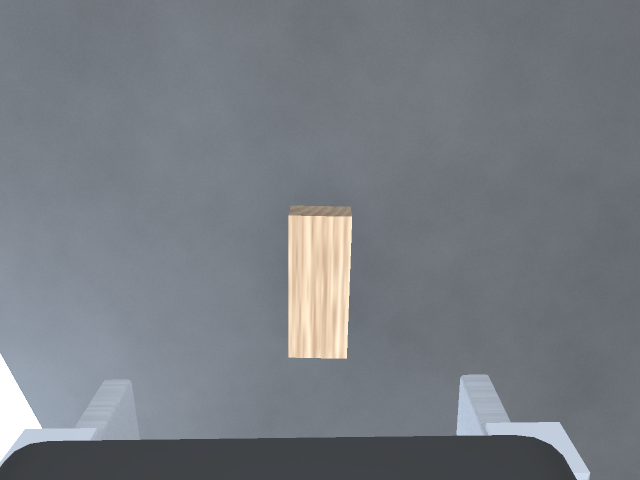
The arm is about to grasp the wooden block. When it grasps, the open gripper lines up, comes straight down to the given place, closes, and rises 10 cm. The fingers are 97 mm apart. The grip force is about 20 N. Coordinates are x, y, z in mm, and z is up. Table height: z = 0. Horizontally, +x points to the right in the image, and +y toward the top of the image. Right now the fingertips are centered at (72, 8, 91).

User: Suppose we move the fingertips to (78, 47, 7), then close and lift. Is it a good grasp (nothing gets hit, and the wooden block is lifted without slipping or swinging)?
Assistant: Yes.

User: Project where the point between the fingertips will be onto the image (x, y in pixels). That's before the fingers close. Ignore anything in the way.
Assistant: (317, 207)

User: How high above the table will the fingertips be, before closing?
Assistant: 7 mm
